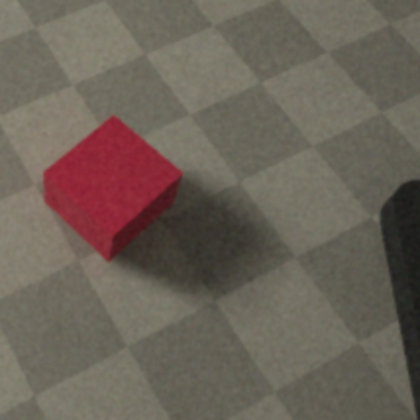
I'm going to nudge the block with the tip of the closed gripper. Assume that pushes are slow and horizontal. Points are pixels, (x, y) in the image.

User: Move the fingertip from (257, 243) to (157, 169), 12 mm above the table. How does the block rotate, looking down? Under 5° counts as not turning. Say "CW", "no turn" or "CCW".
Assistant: CCW
